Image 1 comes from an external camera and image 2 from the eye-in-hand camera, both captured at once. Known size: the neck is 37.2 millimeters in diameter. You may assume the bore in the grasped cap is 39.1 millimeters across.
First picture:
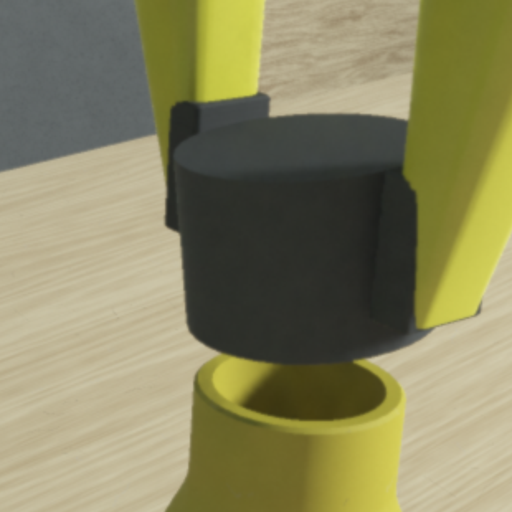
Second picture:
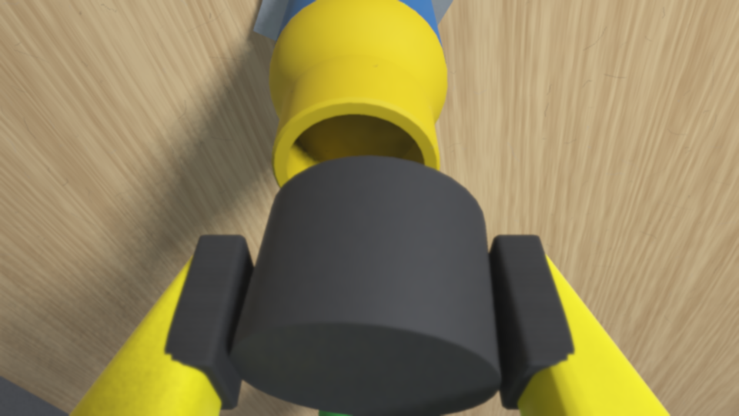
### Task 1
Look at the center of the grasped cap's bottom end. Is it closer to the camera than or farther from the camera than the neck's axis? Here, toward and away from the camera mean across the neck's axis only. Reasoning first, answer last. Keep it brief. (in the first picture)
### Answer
The first picture: leading end at (312,315), neck at (299,383)
The second picture: leading end at (376,230), neck at (355,172)
Let g be the gap along the axis, d the offset away from the first picture's camera, and s the offset to the right in the first picture
s ≈ 1.3 mm
In the first picture it looks 11.6 mm out along the axis: 0.91 g + 0.4 d = 11.6
In the second picture it looks 11.7 mm out along the axis: 0.66 g - 0.5 d - 0.56 s = 11.7
Solving: g = 15.0 mm, d = -5.1 mm
Answer: Closer

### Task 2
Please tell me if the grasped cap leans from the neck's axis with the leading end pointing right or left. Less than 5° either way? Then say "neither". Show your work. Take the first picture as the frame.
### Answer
Leading end at (312,315)
20 mm back along its center line: (307,202)
If it were straight, that would be at (322,203)
The difference has a component of 15.0 px left
At about 6.13 px/mm, that's 15.0 / 6.13 = 2.4 mm
Its rear end leans asin(2.4 / 20) = 7° that way, so its leading end points right
Answer: Right

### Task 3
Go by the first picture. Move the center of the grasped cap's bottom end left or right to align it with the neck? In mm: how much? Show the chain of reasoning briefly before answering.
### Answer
Leading end at (312,315), neck at (299,383)
Gap along the axis ≈ 14.9 mm
Pushed straight on, it lands at (305,396)
Its miss has a component of 7.3 px right
Scale that way ≈ 5.8 px/mm
Offset = 7.3 / 5.8 = 1.3 mm
Answer: Left, 1.3 mm

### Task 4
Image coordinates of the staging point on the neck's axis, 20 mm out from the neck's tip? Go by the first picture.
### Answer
(308,277)

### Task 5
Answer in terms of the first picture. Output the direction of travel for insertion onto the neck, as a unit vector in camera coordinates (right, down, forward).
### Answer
[-0.03, 0.94, 0.35]

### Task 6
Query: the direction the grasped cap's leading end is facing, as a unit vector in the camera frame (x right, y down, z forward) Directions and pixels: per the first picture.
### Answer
[0.09, 0.94, 0.33]

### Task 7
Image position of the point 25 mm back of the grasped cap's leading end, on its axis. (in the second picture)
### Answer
(365,351)

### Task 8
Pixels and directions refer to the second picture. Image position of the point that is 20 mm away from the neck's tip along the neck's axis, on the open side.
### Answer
(353,242)

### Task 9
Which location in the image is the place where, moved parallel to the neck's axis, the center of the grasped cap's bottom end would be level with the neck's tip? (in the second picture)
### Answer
(376,181)

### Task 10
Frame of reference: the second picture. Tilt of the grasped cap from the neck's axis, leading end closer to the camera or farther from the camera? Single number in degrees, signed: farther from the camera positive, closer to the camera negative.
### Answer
-5
